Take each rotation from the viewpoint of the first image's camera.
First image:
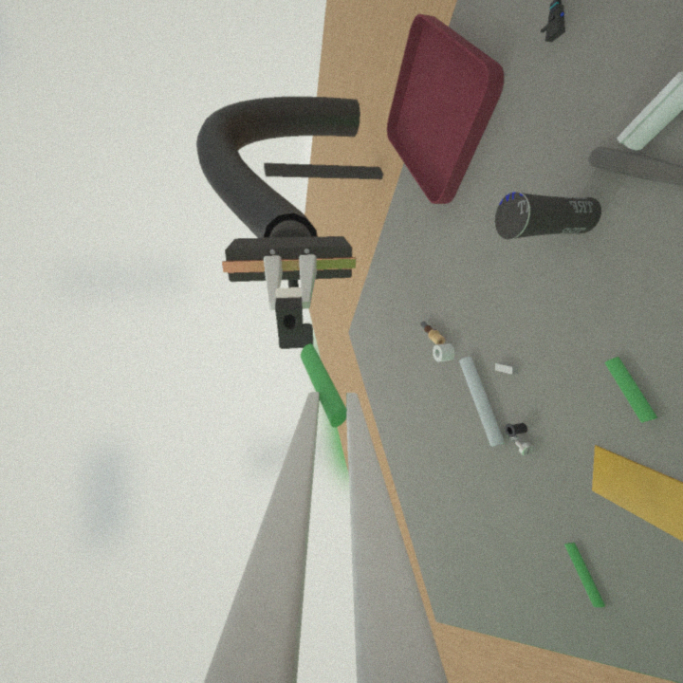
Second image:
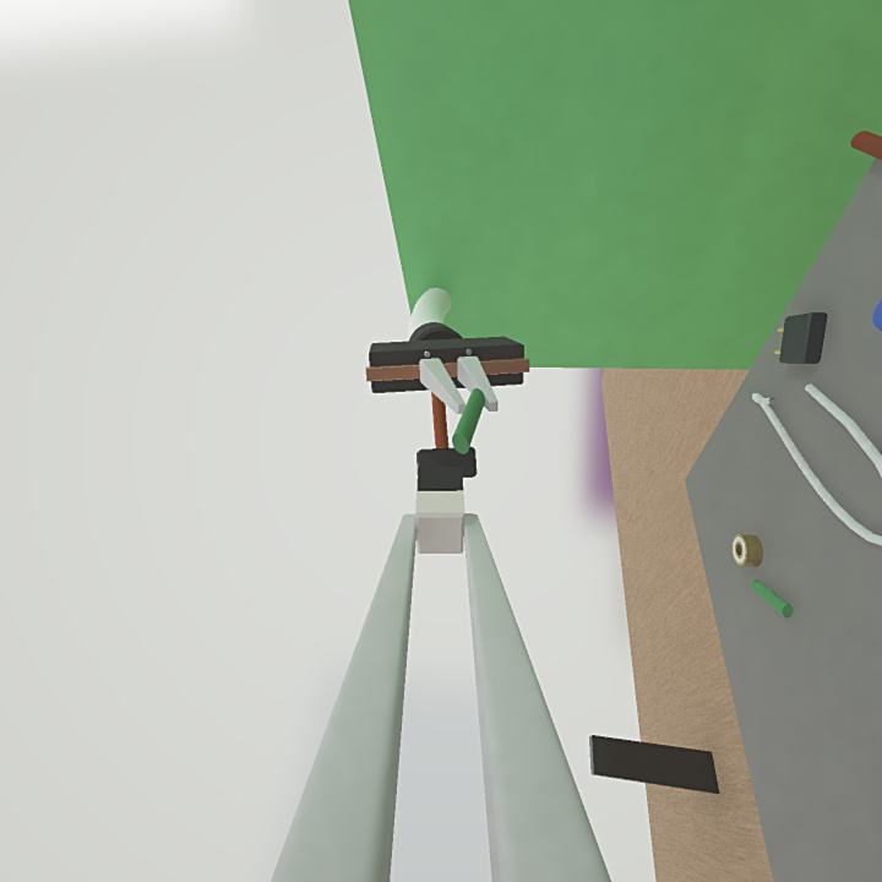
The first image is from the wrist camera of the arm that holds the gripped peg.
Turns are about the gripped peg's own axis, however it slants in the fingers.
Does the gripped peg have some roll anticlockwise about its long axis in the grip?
No
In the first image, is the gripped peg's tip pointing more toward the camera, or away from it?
Away
